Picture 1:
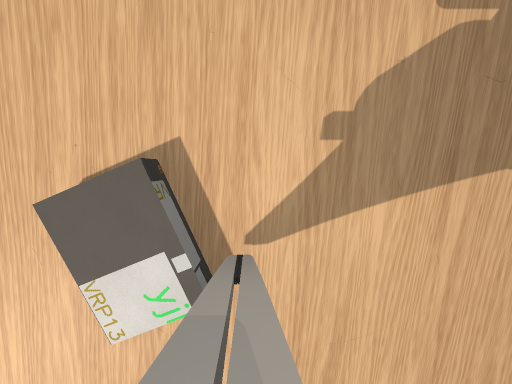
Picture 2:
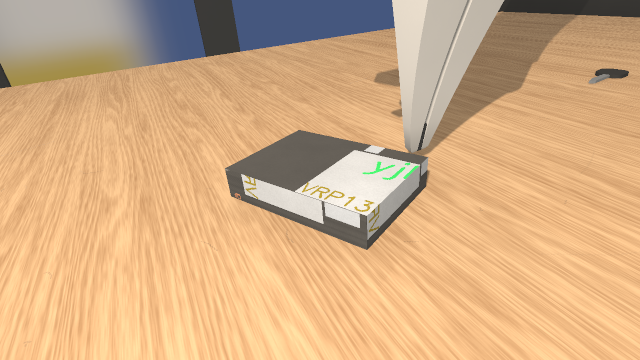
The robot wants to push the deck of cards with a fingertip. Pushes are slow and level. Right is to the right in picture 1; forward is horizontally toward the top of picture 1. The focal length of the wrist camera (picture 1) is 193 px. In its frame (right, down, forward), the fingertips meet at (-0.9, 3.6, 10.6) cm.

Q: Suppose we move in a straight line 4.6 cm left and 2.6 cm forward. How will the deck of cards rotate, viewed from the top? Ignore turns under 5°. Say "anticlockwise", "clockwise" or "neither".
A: anticlockwise

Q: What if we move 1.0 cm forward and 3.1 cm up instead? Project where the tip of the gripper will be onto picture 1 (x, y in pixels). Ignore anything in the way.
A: (232, 270)
